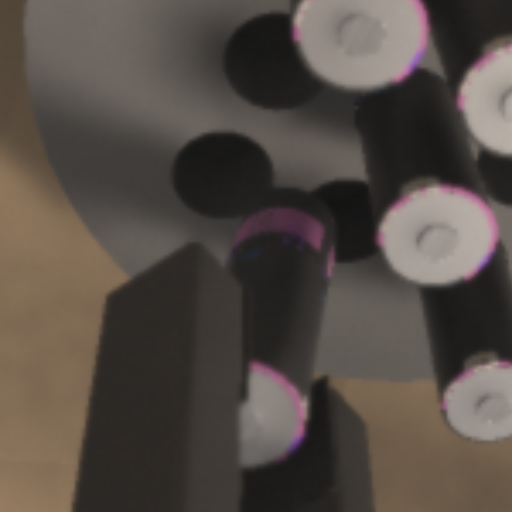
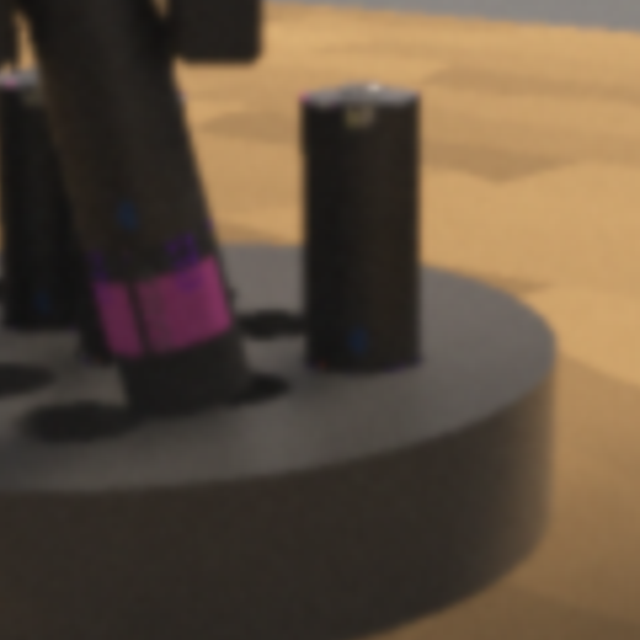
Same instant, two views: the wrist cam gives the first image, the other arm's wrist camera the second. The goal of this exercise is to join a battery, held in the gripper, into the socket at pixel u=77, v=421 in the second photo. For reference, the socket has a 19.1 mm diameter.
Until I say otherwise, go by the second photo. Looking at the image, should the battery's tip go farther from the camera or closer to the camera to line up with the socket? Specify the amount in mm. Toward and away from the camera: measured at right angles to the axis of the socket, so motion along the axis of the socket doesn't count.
Closer, 3.6 mm

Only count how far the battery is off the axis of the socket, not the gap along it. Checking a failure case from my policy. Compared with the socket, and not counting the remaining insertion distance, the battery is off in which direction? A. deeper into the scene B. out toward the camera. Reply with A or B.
A

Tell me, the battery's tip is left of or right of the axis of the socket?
Right

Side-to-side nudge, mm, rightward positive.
-16.2 mm

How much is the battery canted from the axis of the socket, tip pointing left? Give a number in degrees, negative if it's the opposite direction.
-12.1

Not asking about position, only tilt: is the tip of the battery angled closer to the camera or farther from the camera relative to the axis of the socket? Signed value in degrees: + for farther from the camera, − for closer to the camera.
+0.9
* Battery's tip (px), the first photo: [288, 231]
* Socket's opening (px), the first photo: [222, 176]
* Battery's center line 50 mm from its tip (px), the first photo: [253, 364]
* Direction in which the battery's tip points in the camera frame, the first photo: [0.19, -0.51, 0.84]
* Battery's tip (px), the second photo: [190, 396]
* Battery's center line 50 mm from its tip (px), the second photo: [101, 54]
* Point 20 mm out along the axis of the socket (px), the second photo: [70, 282]
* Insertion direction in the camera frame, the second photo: [0.02, 0.96, 0.28]
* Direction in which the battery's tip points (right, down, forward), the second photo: [0.23, 0.92, 0.31]
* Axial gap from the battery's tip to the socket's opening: 1.9 mm
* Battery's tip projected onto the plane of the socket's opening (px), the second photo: [190, 408]
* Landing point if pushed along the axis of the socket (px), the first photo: [288, 225]

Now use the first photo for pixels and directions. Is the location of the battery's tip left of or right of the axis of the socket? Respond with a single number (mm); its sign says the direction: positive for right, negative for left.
+12.2

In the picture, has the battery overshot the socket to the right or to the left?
It has overshot to the right.

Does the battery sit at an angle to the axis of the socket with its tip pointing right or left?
Right
